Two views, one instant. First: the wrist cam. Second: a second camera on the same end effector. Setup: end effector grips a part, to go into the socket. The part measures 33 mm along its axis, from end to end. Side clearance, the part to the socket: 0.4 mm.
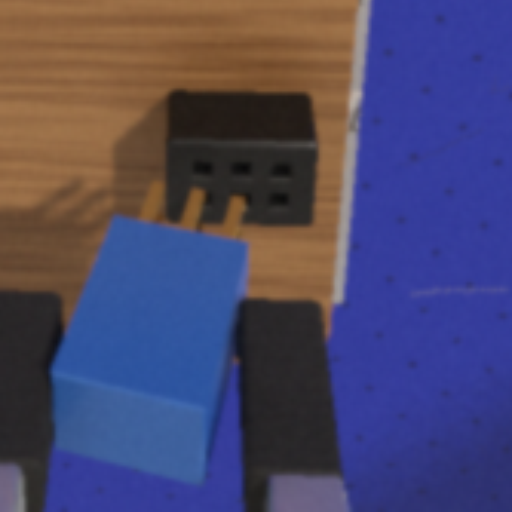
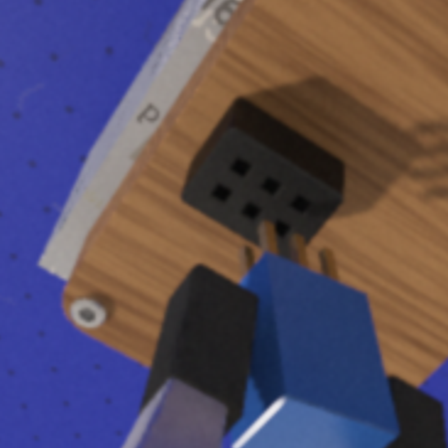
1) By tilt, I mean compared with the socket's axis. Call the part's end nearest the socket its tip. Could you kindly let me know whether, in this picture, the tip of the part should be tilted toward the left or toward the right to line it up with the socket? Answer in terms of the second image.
The tip should be tilted toward the right.

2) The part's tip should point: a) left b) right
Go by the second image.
b

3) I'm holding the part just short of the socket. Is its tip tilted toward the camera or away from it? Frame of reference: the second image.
Toward the camera.

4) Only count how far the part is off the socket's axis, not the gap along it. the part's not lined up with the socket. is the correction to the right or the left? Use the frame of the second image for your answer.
to the left

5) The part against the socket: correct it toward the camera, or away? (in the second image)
toward the camera
